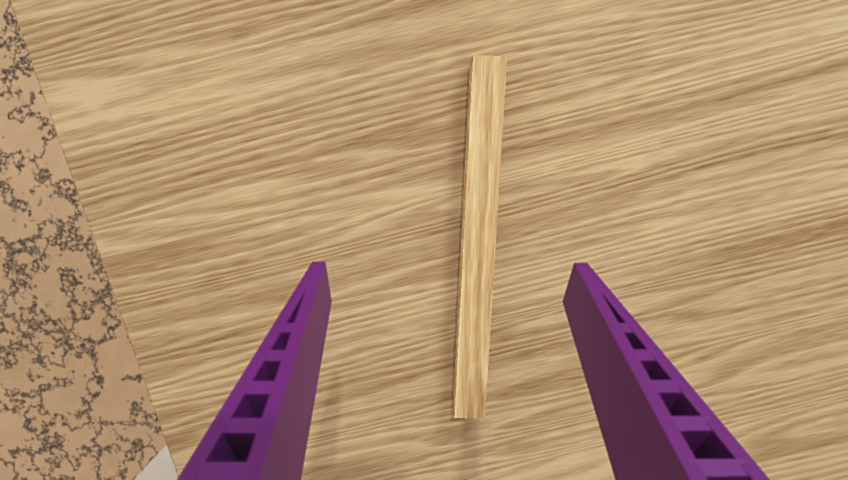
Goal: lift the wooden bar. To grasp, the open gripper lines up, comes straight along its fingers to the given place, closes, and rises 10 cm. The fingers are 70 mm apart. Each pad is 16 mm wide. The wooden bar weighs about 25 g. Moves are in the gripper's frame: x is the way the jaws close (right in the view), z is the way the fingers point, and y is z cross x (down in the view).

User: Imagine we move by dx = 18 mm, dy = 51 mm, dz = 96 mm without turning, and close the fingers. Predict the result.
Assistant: It's held firmly, and lifts cleanly.

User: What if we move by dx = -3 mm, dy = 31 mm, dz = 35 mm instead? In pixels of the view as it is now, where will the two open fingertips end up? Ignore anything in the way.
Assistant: (344, 279) and (520, 279)

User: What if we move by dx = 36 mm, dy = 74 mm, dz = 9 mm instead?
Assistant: (441, 396) and (609, 395)

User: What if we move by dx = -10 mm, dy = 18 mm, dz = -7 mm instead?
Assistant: (299, 341) and (529, 340)

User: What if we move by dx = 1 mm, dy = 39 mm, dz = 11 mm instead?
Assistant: (349, 339) and (540, 339)

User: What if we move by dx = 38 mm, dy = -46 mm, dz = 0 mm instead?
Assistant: (473, 137) and (774, 140)

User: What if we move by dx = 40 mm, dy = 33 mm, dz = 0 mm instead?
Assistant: (460, 354) and (663, 353)

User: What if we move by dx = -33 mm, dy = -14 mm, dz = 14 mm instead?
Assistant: (218, 214) and (456, 215)
